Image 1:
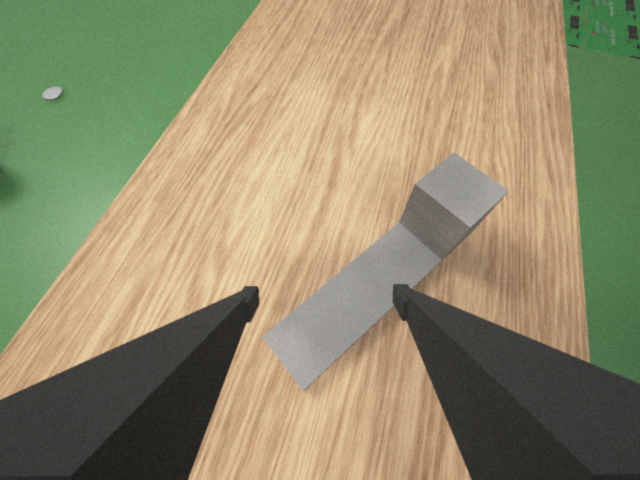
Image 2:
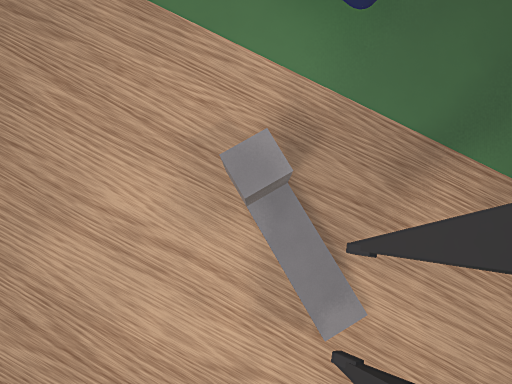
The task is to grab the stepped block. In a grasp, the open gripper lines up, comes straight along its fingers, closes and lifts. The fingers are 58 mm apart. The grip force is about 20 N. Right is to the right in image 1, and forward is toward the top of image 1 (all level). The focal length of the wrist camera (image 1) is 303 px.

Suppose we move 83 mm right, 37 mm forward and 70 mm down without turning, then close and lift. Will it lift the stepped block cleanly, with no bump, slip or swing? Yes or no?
No

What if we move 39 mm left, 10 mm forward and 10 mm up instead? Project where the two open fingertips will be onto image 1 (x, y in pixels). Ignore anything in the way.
(166, 266) and (302, 264)

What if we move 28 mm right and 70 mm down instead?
(324, 326) and (414, 325)

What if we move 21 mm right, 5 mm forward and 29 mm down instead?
(310, 300) and (420, 299)

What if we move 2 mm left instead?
(254, 295) and (387, 293)

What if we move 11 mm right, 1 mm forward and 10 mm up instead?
(281, 286) and (424, 284)

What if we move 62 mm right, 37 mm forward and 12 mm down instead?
(388, 233) and (500, 231)
